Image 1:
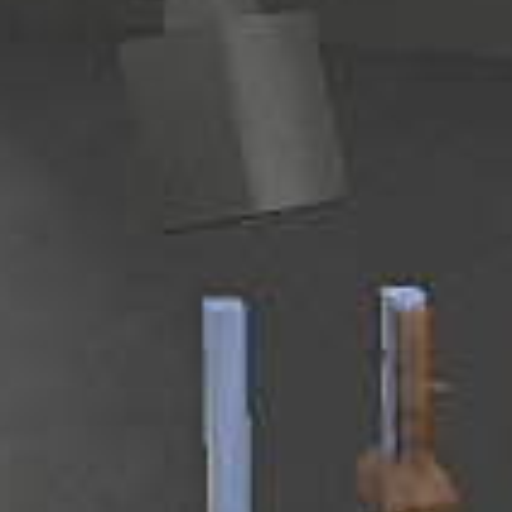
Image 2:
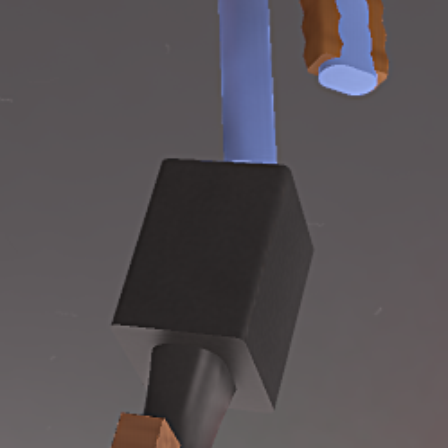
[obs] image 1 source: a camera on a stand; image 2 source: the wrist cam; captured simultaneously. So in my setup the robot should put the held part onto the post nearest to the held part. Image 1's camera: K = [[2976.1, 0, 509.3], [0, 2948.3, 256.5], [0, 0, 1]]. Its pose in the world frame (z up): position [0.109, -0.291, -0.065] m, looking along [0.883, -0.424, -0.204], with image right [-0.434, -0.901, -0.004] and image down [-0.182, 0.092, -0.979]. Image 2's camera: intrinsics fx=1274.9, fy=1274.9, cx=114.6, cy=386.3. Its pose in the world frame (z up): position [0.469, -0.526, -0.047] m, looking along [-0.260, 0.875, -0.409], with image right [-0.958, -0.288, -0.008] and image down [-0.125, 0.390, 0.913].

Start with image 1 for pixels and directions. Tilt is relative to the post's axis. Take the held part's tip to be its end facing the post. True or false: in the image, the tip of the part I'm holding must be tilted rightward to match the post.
False
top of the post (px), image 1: (223, 304)
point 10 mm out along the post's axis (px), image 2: (253, 241)
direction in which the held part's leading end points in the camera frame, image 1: [0.19, 0.98, 0.02]
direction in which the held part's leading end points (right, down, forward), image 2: [0.27, -0.89, 0.38]
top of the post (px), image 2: (250, 172)
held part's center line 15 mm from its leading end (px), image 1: (227, 89)
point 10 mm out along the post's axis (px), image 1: (221, 217)
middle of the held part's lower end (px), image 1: (253, 218)
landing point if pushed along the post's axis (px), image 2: (238, 144)
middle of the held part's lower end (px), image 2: (240, 205)

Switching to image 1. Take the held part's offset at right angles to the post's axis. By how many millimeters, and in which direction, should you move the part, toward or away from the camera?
5.3 mm toward the camera

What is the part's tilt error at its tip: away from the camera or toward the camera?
The tip is off by 12° toward the camera.

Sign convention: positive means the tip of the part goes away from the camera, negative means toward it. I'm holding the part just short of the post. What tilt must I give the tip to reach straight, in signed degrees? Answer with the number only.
12

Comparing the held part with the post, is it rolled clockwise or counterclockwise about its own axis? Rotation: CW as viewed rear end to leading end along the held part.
clockwise
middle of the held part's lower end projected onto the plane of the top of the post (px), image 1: (255, 293)
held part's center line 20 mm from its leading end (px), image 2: (199, 353)
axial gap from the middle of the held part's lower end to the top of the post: 8.7 mm

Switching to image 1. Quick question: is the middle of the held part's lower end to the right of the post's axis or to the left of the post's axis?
right
